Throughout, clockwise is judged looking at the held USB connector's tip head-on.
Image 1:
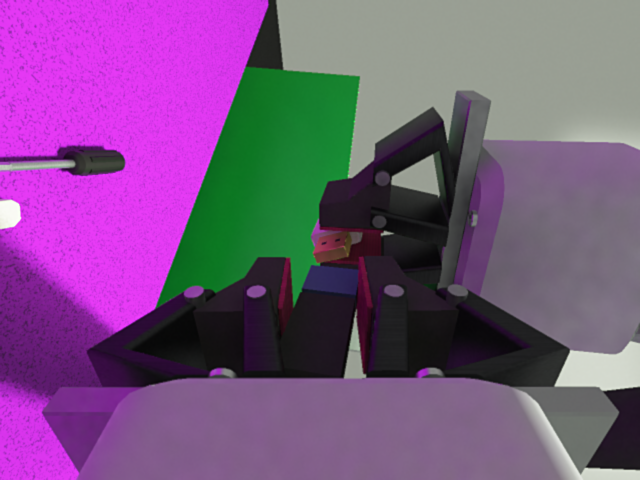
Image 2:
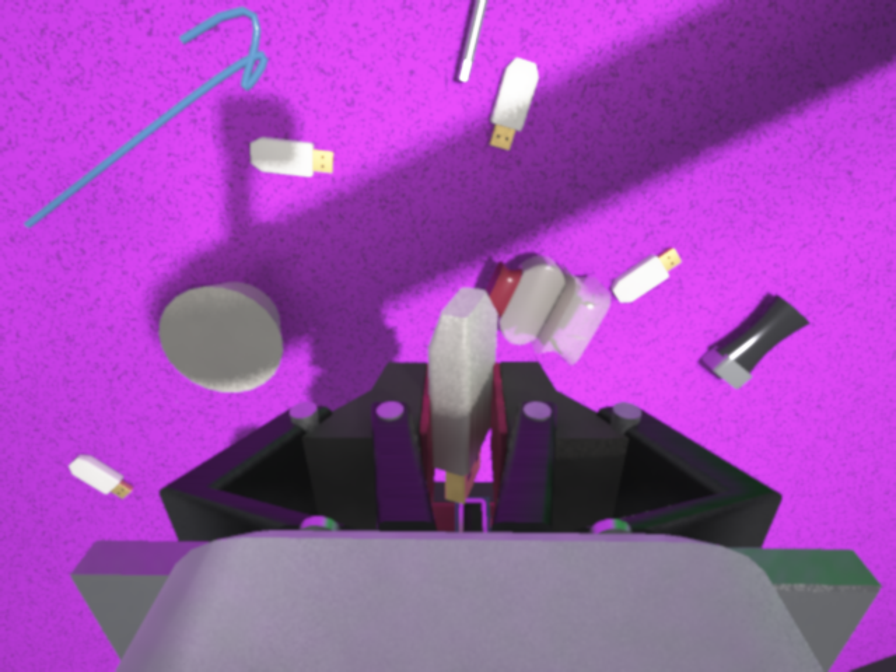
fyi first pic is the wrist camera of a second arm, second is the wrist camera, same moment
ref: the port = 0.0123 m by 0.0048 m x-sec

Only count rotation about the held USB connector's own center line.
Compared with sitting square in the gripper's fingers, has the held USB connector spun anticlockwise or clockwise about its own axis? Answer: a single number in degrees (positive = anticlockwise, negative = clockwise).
20
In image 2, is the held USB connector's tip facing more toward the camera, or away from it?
away
